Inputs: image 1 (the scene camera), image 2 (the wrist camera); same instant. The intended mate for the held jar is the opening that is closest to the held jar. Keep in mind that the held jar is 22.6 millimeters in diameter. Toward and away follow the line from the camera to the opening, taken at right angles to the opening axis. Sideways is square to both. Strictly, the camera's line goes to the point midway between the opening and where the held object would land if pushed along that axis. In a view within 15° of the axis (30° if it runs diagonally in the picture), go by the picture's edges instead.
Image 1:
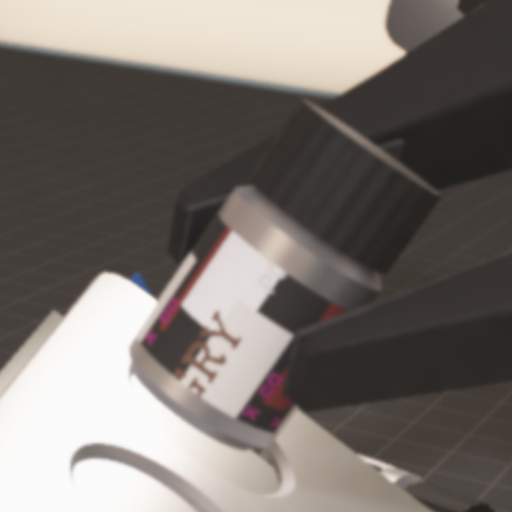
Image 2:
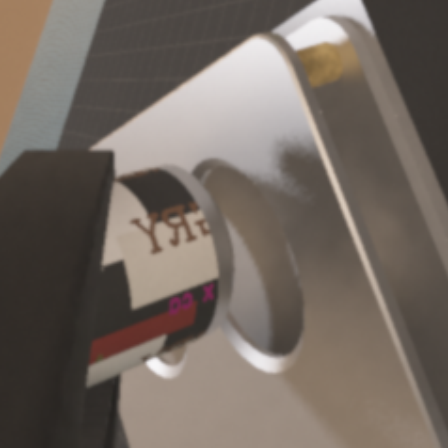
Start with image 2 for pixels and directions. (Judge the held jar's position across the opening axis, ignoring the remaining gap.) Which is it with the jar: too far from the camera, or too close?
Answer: Too far from the camera, 6.1 mm.
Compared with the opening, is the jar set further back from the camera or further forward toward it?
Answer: Further back
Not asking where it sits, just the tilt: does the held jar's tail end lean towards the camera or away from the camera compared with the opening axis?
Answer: Towards
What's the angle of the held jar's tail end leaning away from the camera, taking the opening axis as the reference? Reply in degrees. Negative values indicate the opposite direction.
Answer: -8
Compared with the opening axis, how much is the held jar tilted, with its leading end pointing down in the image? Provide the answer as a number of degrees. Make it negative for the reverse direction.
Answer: 3
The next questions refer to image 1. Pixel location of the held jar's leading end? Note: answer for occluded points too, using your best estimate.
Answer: (191, 407)
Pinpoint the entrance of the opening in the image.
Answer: (212, 424)
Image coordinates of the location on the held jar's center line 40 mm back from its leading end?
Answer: (368, 152)
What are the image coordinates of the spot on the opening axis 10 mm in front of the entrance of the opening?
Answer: (256, 369)
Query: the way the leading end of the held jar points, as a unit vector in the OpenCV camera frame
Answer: [-0.57, 0.80, 0.18]
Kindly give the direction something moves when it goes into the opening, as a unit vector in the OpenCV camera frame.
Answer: [-0.60, 0.74, 0.31]
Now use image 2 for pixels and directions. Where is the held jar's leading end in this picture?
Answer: (191, 244)
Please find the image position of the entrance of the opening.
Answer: (238, 262)
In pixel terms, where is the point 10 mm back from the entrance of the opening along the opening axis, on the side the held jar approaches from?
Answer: (173, 291)
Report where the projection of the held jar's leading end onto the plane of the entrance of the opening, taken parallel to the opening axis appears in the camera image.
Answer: (207, 238)
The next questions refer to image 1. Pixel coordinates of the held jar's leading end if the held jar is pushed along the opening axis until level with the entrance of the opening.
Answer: (179, 421)
